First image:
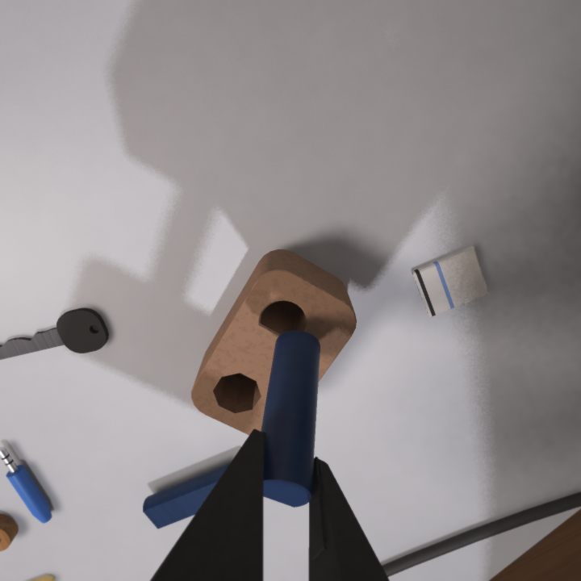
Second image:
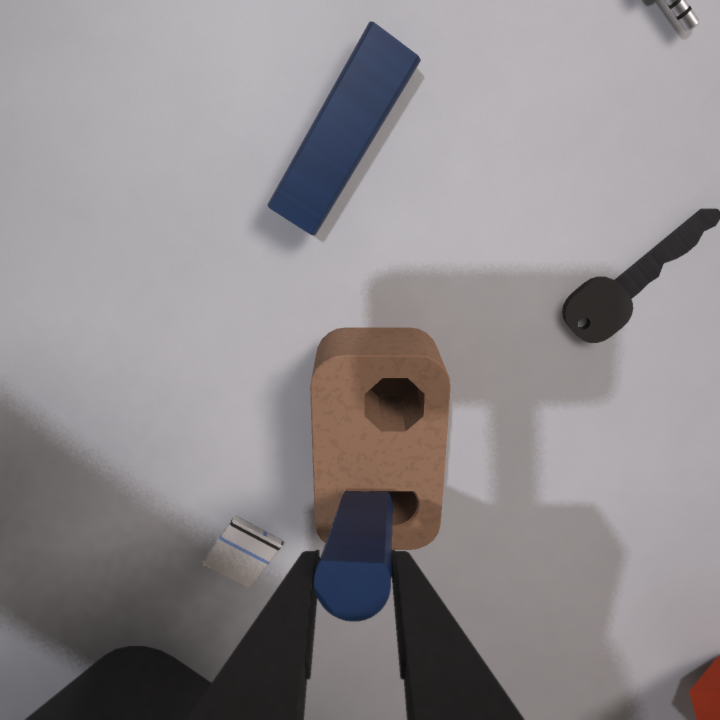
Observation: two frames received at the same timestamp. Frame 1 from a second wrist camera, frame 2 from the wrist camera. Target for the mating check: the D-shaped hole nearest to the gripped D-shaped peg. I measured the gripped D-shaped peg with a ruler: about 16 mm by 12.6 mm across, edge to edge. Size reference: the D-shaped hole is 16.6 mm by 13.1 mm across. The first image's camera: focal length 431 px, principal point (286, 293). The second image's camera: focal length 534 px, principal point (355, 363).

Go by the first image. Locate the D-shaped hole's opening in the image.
(283, 322)
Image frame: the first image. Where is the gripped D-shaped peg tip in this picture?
(297, 346)
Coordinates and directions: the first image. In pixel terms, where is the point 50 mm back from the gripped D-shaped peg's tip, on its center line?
(282, 485)
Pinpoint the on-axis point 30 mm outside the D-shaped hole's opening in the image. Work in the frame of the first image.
(282, 366)
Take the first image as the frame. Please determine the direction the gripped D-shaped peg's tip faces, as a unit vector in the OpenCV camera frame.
[0.10, -0.65, 0.75]
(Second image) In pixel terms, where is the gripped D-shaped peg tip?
(366, 506)
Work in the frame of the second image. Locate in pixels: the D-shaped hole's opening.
(391, 505)
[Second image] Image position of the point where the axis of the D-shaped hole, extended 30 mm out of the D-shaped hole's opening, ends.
(398, 576)
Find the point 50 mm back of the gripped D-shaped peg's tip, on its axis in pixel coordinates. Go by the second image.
(353, 578)
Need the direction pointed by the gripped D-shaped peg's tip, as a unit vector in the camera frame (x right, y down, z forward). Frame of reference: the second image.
[0.08, -0.04, 1.00]
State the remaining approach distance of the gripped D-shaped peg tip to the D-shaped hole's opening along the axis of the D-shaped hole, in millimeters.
4.8 mm
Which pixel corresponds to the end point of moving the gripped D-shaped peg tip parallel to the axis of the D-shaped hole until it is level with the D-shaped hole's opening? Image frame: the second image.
(366, 496)
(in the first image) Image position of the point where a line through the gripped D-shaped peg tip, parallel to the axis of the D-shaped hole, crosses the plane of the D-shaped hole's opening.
(297, 339)
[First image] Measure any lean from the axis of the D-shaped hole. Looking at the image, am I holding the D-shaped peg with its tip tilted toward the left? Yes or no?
No
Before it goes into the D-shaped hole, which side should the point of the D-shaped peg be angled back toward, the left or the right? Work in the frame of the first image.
It should be angled back toward the left.
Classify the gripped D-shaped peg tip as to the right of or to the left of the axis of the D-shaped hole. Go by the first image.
right
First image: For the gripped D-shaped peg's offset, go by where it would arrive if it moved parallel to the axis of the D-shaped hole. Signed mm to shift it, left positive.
5.0 mm
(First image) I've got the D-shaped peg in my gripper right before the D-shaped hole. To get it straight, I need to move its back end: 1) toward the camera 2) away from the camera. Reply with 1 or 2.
1
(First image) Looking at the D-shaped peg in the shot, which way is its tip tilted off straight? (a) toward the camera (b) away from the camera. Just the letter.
a
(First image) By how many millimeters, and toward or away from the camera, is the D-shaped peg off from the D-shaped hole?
7.0 mm away from the camera.
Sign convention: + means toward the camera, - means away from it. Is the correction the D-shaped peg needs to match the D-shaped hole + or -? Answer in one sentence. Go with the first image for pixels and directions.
The correction is +.
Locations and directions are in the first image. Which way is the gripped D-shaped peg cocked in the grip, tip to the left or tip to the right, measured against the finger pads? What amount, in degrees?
left, 4.4°
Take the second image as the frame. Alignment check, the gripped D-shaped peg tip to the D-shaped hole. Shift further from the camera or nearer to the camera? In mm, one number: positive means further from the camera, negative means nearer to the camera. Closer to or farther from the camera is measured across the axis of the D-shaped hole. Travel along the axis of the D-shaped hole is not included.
3.9
